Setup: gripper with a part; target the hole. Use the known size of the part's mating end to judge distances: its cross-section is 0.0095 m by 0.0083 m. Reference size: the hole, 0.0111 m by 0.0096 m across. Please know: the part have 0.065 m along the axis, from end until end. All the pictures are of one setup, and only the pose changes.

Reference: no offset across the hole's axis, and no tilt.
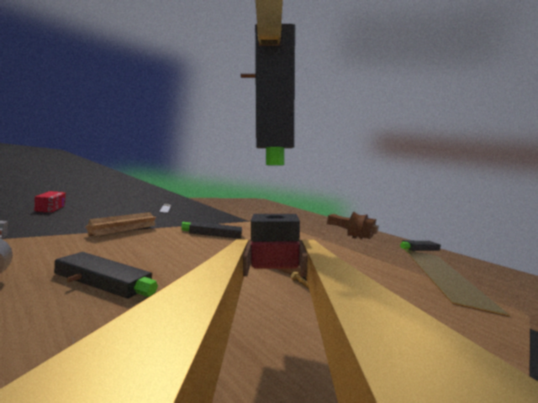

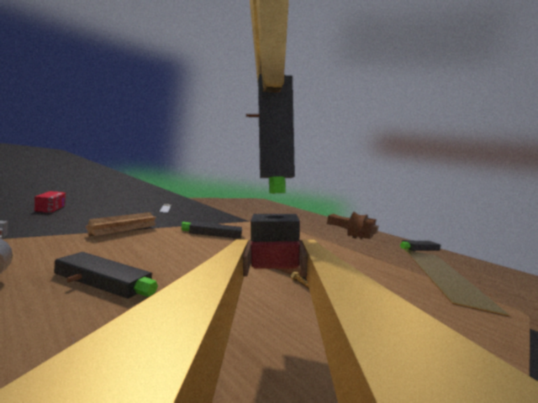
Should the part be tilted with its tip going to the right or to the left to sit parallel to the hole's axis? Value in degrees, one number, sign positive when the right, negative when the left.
-1
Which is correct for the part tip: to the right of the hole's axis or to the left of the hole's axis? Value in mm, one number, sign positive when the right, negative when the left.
1.3
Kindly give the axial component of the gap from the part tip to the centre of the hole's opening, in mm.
11.1 mm

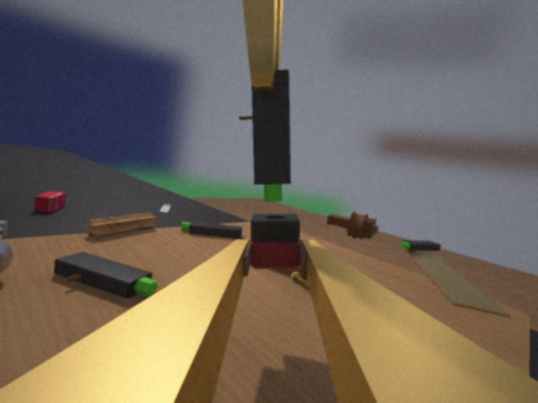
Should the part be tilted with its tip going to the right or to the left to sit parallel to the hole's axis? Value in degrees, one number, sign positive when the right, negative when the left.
-1
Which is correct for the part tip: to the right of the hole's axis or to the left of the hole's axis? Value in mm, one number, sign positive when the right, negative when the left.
-0.9
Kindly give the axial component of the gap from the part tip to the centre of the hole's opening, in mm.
7.8 mm

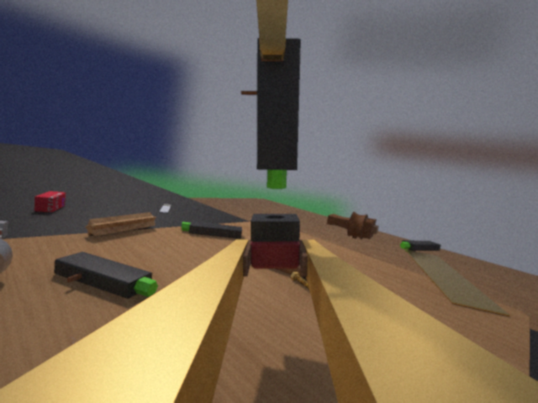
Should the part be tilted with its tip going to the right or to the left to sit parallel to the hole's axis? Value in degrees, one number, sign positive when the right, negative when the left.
1
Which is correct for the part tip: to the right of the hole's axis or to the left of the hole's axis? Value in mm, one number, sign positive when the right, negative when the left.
0.8
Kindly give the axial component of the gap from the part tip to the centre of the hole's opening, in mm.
15.5 mm

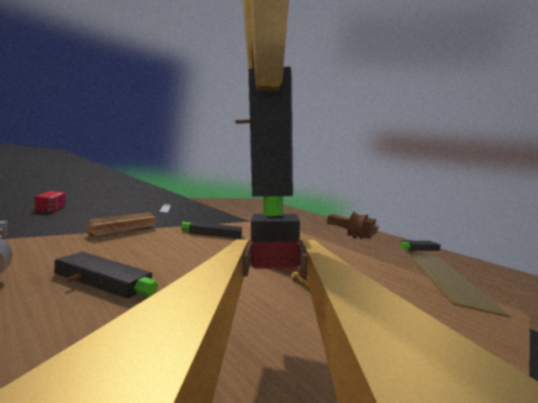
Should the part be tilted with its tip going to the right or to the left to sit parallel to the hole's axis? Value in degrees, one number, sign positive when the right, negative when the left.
-1
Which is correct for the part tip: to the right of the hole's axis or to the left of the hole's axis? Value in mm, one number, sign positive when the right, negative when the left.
-0.9
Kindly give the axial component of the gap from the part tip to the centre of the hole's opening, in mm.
3.3 mm

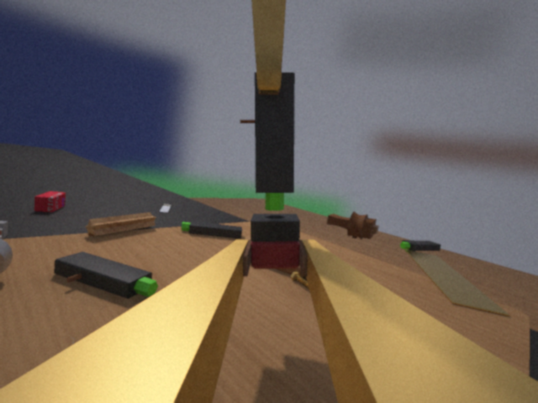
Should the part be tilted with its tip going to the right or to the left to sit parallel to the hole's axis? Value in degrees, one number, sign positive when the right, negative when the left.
0
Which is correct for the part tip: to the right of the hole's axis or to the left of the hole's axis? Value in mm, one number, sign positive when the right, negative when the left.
-0.2
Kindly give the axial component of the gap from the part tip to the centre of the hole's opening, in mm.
4.3 mm

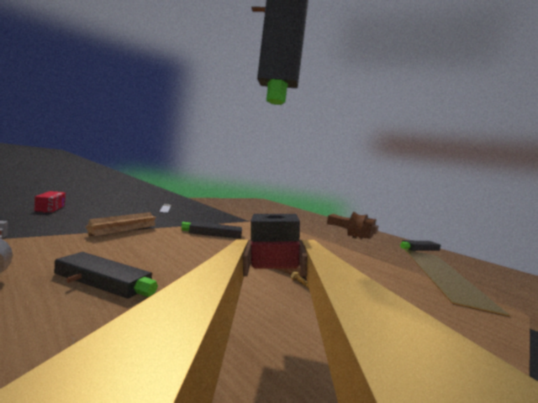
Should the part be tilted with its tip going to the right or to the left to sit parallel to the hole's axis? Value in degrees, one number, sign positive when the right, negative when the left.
7
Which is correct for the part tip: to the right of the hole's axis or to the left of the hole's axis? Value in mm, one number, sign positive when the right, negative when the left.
0.2
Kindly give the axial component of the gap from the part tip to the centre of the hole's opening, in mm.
56.2 mm

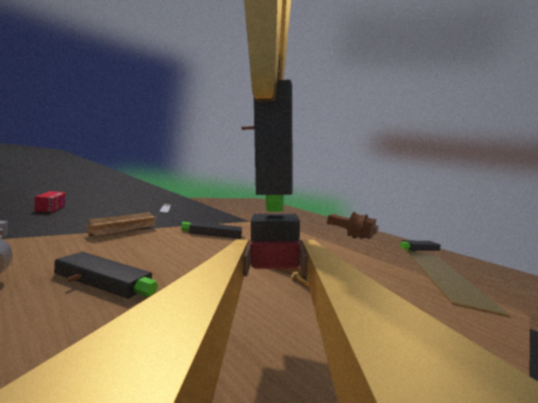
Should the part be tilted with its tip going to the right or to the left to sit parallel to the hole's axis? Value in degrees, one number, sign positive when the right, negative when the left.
-1
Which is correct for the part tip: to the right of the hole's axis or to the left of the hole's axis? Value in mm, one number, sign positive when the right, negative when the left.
-0.1
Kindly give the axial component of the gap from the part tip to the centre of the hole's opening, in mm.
2.6 mm
